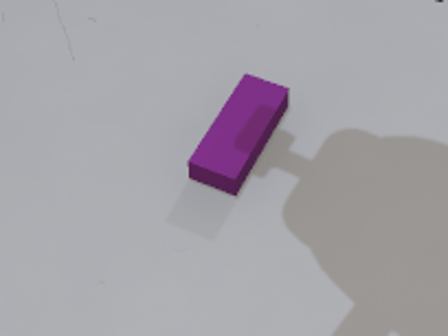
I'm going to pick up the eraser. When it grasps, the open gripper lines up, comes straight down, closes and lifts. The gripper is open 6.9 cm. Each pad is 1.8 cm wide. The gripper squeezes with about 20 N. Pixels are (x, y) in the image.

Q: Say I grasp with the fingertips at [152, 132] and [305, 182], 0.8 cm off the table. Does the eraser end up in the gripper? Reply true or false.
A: true
